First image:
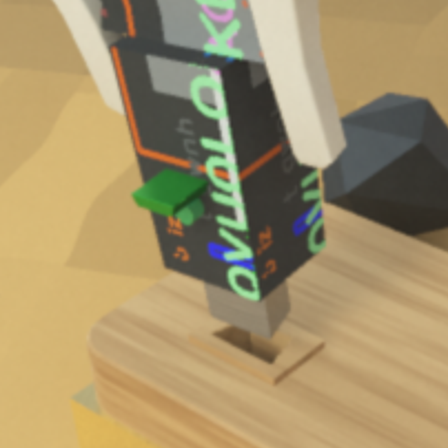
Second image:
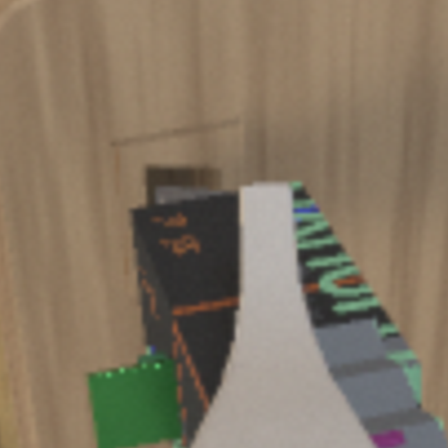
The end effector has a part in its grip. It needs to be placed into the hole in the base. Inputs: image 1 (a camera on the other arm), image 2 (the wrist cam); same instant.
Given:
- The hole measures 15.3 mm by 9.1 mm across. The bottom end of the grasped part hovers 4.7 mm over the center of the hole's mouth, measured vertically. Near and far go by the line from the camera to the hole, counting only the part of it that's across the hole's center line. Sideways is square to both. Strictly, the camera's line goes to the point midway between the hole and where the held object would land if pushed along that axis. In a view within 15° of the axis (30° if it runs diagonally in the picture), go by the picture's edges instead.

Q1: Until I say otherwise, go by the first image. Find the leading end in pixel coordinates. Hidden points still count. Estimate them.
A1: (255, 316)
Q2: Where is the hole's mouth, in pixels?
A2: (256, 337)
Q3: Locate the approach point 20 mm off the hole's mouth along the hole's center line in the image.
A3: (254, 243)
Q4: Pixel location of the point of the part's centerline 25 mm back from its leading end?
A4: (232, 192)
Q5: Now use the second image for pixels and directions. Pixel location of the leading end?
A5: (198, 233)
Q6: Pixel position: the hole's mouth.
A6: (185, 213)
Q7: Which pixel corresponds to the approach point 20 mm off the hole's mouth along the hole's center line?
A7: (241, 305)
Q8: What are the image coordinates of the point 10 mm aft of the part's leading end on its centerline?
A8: (217, 273)
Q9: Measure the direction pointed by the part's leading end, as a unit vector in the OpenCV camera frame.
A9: [-0.32, -0.50, 0.80]
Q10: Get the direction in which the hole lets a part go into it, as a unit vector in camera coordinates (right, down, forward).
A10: [-0.40, -0.57, 0.72]
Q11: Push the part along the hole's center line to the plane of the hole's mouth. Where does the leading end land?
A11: (185, 213)
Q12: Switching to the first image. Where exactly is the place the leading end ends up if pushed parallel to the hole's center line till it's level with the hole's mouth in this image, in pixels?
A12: (256, 337)
